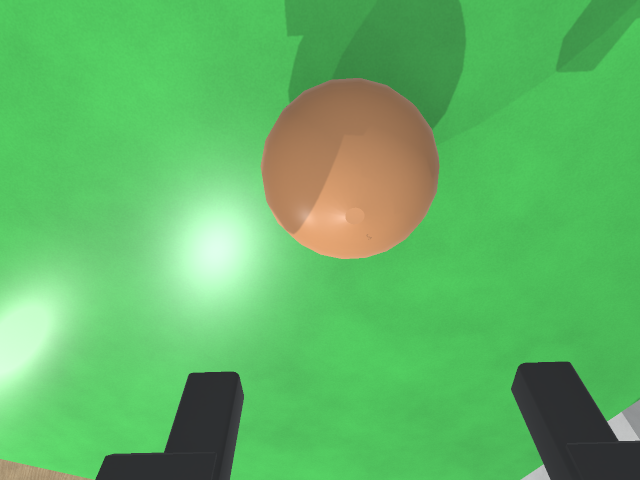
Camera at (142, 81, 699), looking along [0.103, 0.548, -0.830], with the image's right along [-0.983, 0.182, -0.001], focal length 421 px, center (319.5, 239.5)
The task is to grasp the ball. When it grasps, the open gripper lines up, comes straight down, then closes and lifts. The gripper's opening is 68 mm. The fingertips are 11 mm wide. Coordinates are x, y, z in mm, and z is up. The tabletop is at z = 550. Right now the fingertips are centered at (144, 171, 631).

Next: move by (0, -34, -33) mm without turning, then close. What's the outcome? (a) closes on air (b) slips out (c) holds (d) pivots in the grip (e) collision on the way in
b

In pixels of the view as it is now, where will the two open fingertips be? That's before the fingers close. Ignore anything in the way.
(224, 205) and (475, 195)

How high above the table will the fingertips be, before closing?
48 mm

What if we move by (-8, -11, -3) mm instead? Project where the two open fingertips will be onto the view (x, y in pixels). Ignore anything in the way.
(264, 341) and (548, 332)
